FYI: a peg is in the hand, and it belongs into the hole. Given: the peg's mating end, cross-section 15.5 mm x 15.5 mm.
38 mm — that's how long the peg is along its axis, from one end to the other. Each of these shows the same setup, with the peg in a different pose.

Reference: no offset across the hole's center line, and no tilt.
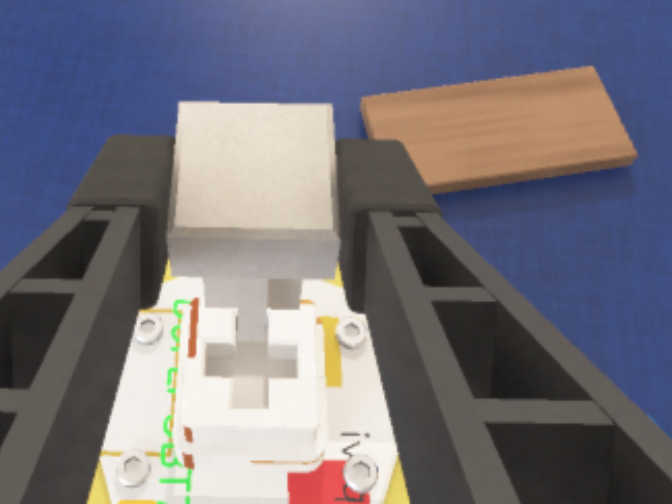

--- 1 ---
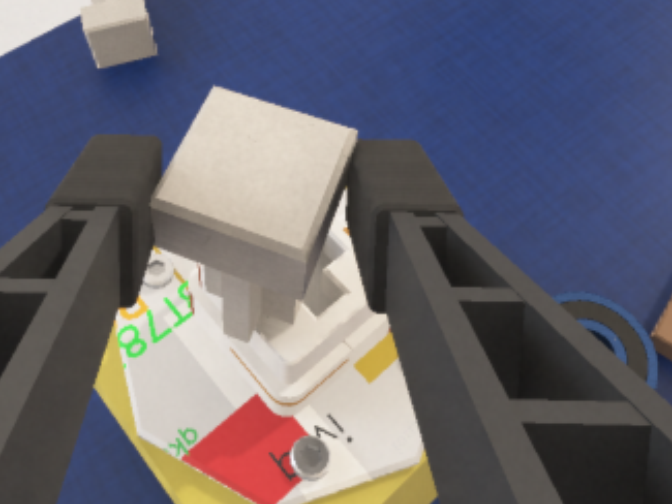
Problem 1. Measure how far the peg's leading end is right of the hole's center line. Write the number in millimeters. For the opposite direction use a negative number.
-6.7
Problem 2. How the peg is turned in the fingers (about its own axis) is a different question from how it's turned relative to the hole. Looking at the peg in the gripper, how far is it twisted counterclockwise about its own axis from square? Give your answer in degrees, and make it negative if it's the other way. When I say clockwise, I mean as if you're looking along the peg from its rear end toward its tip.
-21
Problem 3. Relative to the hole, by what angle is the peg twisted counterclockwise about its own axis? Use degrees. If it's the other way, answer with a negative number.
+28
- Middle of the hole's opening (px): (295, 266)
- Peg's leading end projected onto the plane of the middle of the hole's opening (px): (253, 296)

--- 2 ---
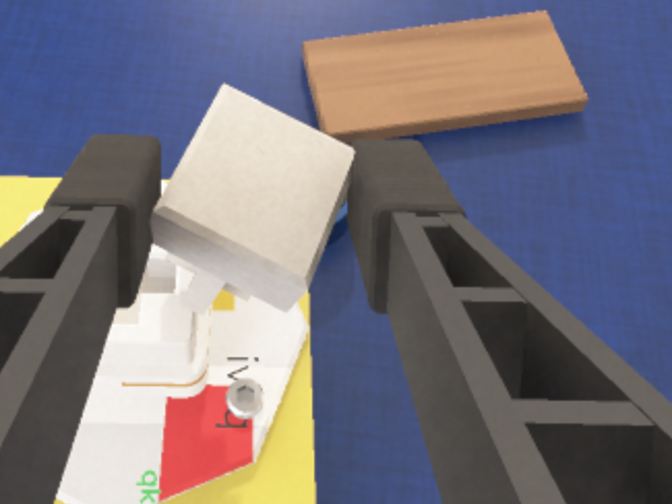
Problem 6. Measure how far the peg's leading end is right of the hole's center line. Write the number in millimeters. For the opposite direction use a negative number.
+14.6
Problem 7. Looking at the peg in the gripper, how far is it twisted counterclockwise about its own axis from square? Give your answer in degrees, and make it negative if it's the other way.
-23
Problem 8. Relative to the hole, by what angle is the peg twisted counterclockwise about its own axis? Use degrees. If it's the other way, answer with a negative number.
-22
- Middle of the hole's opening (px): (124, 273)
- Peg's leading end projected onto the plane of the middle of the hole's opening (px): (211, 277)

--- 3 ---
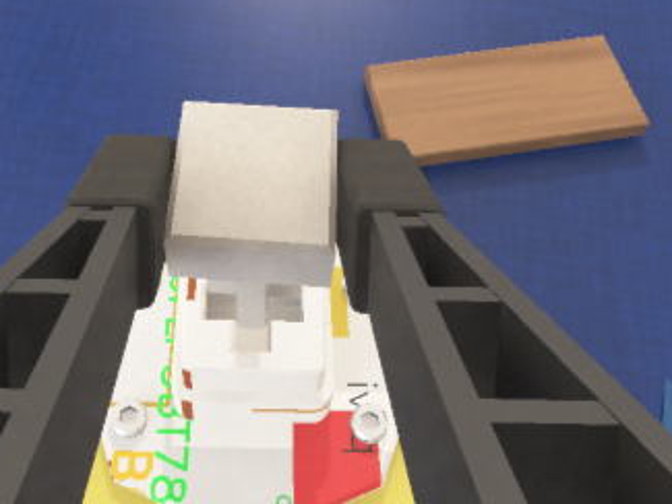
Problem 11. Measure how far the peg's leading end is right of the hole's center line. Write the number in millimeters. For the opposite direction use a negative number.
+0.1
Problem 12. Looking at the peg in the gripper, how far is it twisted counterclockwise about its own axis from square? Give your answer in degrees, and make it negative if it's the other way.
-3
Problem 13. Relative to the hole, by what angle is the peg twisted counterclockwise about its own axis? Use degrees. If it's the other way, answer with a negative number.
-3
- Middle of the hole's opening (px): (253, 301)
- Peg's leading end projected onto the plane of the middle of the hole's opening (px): (254, 311)

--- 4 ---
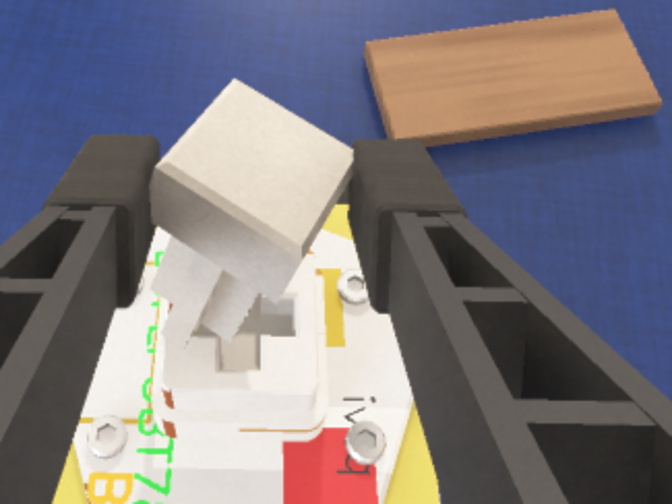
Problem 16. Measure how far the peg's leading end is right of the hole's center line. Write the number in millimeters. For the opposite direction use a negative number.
-7.3
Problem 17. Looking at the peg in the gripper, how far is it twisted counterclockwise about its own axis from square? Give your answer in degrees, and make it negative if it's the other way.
-27
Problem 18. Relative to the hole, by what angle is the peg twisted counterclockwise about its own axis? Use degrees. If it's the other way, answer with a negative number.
-28
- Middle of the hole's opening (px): (241, 314)
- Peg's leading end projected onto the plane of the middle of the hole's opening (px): (196, 312)

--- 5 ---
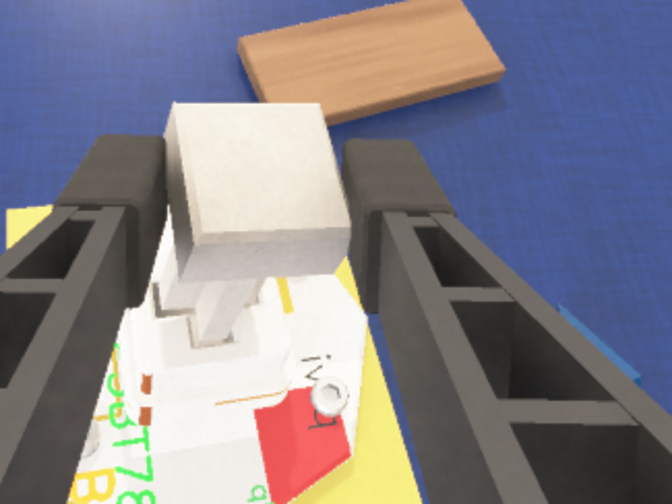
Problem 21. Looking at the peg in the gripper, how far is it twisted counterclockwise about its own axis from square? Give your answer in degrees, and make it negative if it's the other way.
+12
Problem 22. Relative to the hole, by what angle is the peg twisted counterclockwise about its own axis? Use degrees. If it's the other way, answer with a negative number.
-1
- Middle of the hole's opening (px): (206, 291)
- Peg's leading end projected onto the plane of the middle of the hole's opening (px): (204, 301)

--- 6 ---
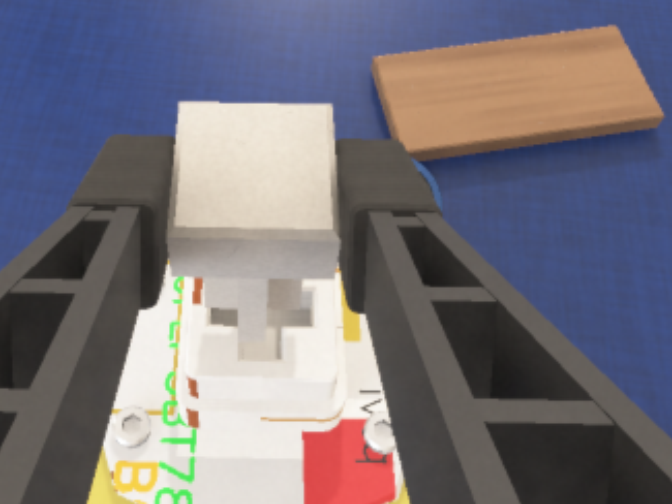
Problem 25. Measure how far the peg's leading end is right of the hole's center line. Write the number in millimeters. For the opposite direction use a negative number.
-1.7
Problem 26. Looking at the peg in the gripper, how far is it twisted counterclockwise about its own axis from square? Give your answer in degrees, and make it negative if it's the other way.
0
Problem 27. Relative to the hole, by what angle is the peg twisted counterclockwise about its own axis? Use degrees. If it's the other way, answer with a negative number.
0
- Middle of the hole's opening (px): (262, 306)
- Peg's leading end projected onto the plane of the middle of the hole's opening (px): (252, 309)

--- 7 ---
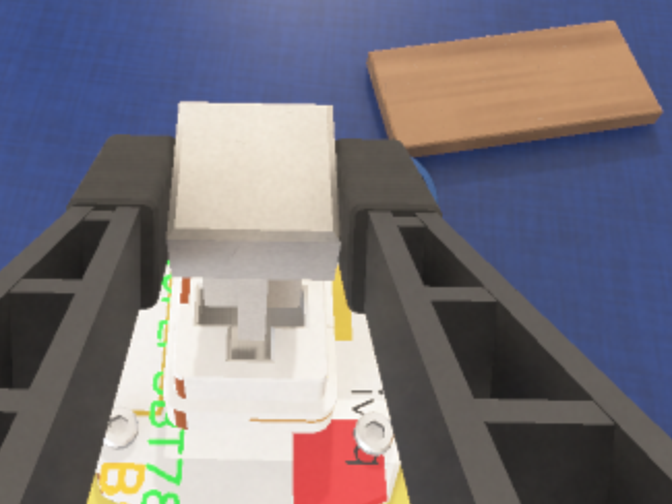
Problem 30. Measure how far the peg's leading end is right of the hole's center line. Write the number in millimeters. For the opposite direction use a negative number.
0.0
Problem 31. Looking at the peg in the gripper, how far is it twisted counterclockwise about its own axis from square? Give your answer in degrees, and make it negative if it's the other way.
0
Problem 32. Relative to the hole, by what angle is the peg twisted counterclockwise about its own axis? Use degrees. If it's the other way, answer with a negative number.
0
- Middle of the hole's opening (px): (251, 305)
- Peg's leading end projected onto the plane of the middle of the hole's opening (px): (251, 300)
